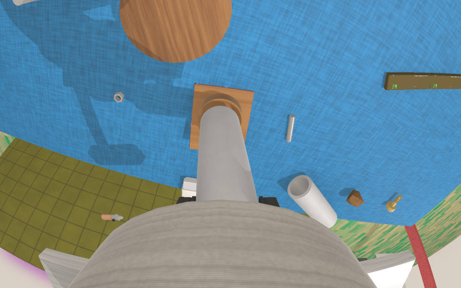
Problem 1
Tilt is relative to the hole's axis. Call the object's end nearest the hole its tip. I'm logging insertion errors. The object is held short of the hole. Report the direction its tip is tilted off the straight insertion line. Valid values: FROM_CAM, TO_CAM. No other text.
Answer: TO_CAM
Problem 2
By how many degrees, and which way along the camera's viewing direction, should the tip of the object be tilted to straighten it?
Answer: 5° away from the camera
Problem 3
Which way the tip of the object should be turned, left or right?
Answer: It should be turned to the right.
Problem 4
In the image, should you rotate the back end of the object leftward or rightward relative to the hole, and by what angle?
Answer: Leftward, 5°
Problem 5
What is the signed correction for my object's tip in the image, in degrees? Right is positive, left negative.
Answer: 5°
